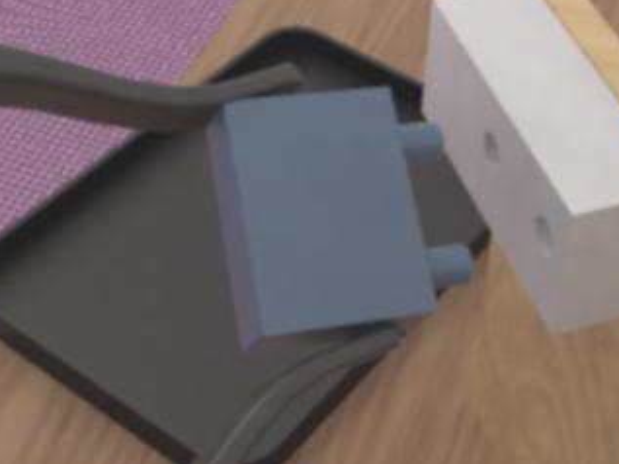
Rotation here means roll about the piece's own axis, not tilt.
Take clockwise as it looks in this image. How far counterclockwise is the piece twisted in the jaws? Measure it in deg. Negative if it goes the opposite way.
4
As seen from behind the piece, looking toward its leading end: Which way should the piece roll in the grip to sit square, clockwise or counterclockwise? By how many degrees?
clockwise, 4°
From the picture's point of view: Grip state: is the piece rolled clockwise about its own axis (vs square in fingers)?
no
